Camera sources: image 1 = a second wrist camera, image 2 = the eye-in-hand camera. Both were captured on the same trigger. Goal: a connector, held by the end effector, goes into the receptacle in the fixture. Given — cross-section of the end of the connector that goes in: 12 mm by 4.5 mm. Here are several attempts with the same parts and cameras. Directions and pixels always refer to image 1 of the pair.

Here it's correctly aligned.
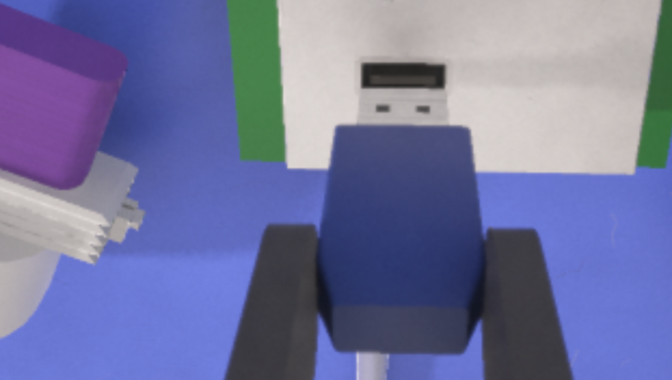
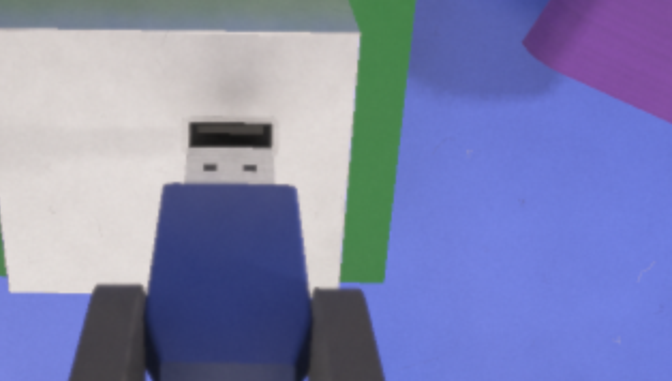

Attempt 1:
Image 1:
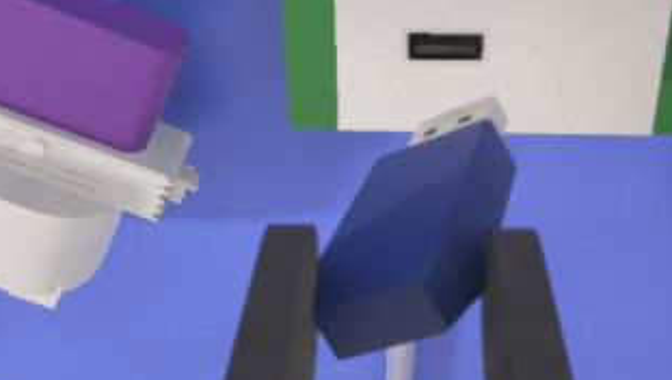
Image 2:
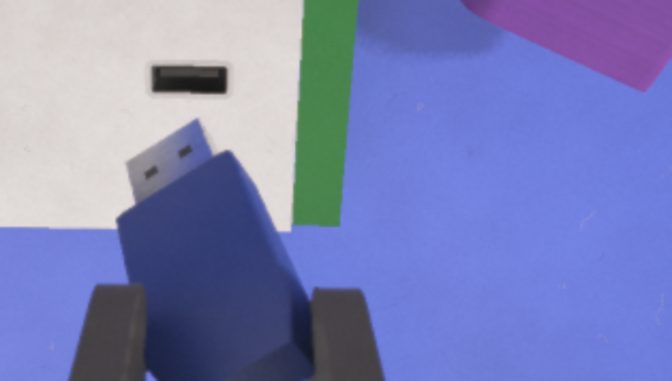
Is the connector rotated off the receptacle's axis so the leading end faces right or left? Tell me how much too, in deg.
Right, 14°
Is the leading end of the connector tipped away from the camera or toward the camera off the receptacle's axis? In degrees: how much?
Away, 6°
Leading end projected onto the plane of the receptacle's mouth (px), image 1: (455, 46)

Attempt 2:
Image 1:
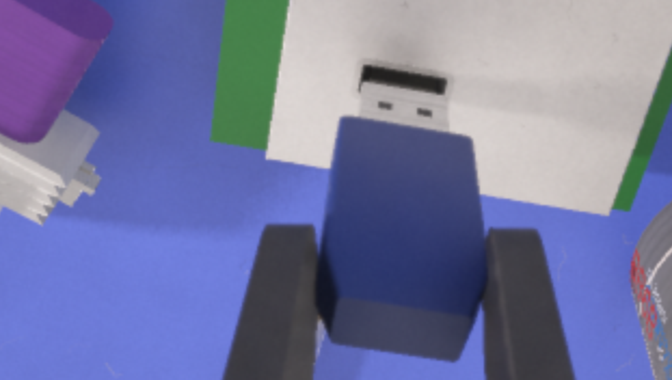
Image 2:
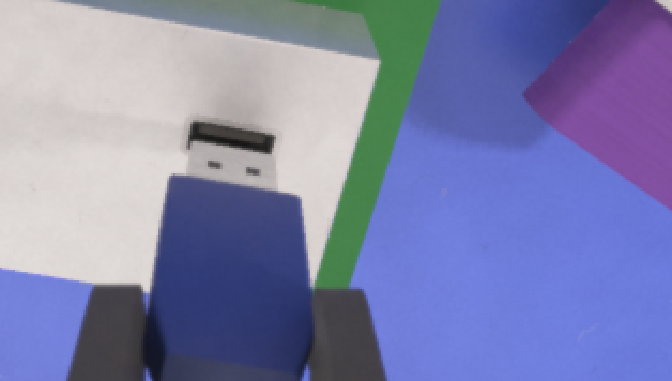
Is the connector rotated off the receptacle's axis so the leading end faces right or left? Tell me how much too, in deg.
0°
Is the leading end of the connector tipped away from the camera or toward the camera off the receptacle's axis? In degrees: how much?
0°
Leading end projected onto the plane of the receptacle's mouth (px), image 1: (402, 84)

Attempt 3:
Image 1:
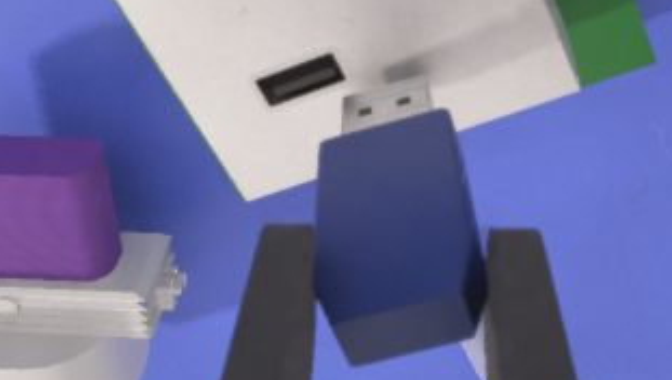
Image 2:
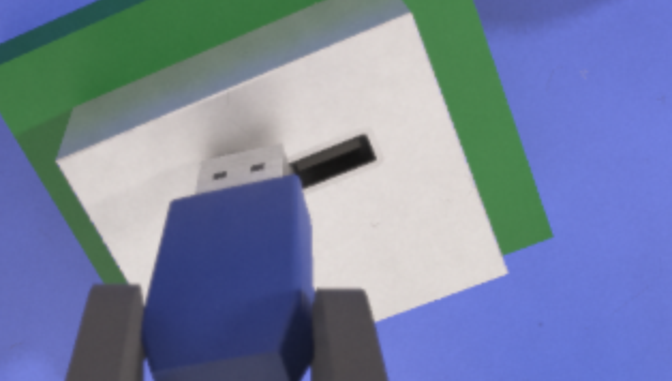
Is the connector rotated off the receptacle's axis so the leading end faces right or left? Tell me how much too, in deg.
Left, 5°
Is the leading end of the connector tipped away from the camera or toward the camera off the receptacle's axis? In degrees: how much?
Away, 2°
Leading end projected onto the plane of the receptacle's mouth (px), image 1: (388, 88)
